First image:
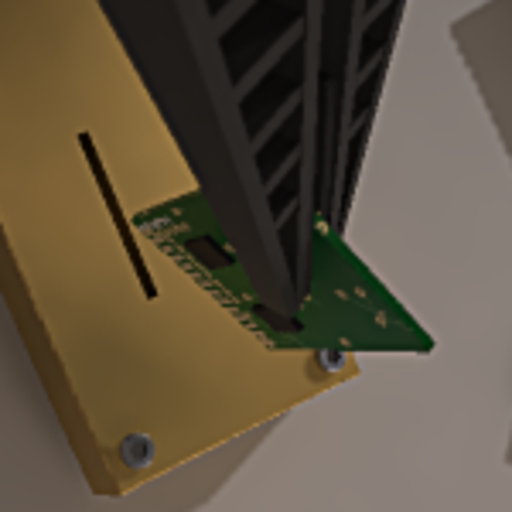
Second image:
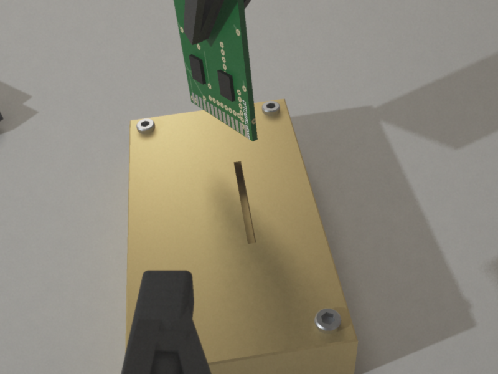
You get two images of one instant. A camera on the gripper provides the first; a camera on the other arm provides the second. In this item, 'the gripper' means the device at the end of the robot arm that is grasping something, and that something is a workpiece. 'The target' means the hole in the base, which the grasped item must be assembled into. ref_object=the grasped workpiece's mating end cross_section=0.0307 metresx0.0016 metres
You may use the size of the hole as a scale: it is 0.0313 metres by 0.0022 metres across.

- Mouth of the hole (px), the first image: [116, 213]
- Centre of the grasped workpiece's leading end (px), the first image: [204, 283]
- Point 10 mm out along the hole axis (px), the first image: [135, 195]
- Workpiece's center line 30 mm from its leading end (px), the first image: [312, 267]
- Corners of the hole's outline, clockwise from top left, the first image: [76, 134], [87, 130], [159, 295], [147, 300]
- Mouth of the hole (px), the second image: [244, 199]
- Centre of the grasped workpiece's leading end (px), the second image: [222, 120]
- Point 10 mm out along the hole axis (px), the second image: [241, 173]
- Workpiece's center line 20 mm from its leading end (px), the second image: [212, 53]
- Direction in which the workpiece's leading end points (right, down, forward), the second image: [0.10, 0.80, 0.59]
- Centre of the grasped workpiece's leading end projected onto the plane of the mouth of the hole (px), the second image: [227, 158]
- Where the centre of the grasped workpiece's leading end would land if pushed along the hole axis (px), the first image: [171, 302]
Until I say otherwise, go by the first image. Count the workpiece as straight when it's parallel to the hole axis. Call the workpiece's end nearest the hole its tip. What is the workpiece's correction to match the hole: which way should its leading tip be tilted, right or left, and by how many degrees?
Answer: Right, 4 degrees
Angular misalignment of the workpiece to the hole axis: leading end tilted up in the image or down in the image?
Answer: Up
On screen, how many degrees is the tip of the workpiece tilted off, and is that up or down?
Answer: 8°, up
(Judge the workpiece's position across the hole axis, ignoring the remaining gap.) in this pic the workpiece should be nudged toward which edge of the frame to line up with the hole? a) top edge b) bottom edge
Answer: a
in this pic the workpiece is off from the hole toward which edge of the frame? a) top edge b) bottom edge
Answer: b
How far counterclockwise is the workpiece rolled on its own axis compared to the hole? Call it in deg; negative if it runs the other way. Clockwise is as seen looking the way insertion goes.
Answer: 29
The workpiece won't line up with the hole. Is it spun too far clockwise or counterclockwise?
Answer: It's spun 29° too far counterclockwise.
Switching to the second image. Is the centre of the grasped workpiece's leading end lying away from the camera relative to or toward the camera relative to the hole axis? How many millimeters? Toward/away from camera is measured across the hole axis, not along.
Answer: Away, 17.5 mm
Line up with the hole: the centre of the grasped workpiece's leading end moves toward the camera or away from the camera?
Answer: Toward
